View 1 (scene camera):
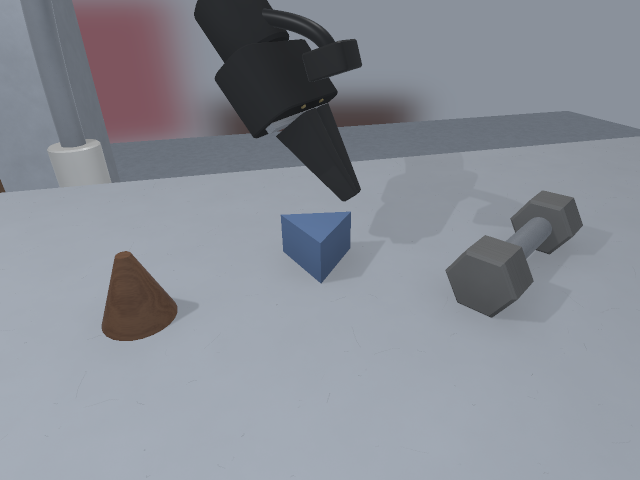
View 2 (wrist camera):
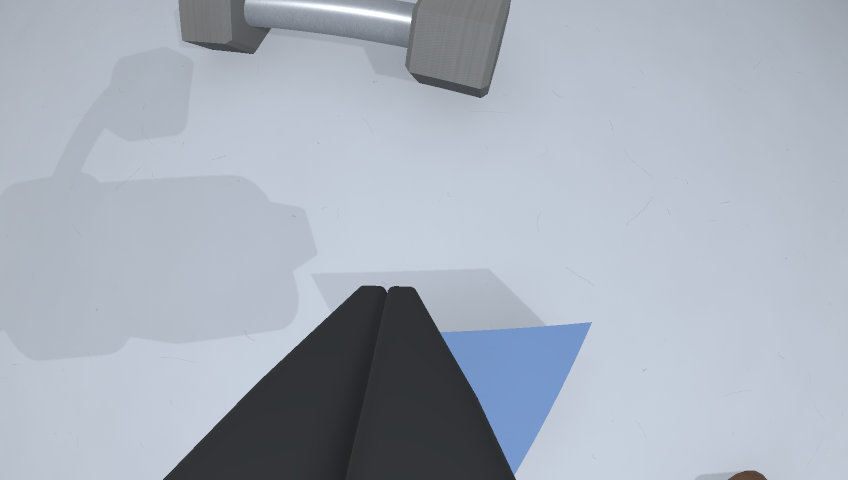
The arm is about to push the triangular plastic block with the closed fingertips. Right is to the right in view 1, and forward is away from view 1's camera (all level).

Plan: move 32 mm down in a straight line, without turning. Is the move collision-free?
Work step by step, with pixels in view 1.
Path of the gripper's tip: [352, 196] to [352, 224]
Height above the table: 64 mm to 33 mm
After 17 mm, a finger hits the triangular plastic block at [347, 212].
Answer: No
